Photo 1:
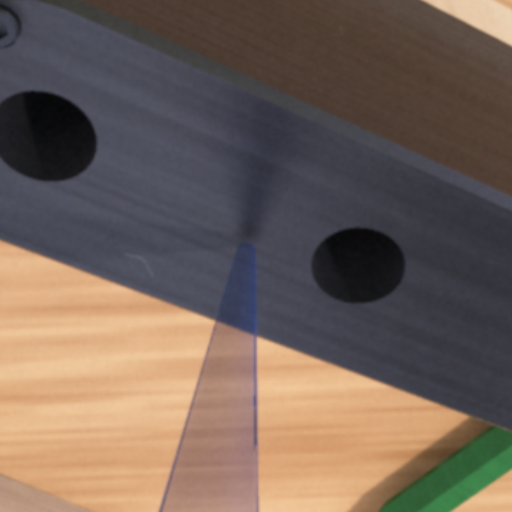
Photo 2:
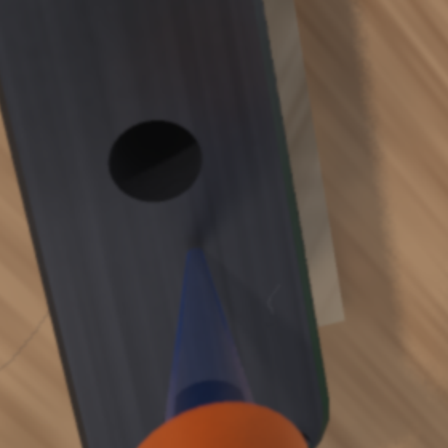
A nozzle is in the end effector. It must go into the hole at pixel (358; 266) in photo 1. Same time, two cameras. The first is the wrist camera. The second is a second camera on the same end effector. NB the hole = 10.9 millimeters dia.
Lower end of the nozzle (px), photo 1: (246, 249)
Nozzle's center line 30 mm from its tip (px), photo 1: (217, 453)
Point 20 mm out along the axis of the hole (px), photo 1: (360, 382)
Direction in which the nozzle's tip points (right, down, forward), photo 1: [-0.04, -0.64, 0.77]
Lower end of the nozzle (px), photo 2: (195, 255)
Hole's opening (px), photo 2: (155, 161)
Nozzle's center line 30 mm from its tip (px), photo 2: (207, 384)
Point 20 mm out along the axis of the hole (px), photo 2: (146, 232)
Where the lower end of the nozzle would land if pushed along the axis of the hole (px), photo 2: (195, 249)
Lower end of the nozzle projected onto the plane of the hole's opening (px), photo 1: (247, 241)

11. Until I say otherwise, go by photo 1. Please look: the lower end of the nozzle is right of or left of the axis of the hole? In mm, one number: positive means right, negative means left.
-12.7

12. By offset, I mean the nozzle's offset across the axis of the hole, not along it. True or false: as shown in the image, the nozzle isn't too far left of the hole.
False

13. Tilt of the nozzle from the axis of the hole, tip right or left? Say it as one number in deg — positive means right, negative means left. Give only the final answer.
1

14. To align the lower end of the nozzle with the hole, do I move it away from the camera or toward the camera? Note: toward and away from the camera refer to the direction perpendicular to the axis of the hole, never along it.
Away

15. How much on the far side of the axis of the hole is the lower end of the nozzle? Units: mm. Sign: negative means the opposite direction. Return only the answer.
-2.7

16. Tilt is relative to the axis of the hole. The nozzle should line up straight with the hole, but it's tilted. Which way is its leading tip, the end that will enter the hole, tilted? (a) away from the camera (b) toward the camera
b

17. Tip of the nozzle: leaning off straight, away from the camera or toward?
Toward

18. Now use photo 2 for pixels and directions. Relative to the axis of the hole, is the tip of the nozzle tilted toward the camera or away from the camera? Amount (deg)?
Away, 1°
